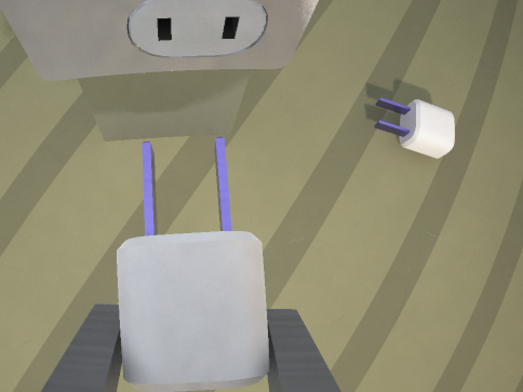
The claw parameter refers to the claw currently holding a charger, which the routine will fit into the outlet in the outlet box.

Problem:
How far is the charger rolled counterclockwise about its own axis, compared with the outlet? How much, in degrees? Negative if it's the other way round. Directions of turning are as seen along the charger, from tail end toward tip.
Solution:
3
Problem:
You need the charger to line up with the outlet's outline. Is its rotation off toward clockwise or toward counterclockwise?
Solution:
It's off toward counterclockwise.
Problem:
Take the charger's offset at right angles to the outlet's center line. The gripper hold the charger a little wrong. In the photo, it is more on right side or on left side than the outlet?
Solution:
Left side
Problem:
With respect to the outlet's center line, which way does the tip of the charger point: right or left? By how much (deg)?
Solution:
0°
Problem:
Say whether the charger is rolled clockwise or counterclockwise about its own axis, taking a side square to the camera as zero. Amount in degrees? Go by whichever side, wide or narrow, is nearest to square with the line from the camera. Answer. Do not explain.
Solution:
counterclockwise, 1°
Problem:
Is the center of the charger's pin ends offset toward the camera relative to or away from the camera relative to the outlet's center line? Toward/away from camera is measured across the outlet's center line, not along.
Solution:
away
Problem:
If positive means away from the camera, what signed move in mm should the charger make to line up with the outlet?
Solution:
-3 mm
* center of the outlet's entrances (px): [197, 28]
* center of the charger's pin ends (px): [183, 144]
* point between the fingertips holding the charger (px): [195, 317]
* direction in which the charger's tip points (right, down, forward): [-0.06, -0.99, 0.14]
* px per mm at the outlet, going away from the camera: 3.0
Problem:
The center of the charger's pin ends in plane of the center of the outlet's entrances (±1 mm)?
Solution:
no
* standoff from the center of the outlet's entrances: 23 mm
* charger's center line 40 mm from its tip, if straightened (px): [198, 373]
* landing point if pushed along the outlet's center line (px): [176, 39]
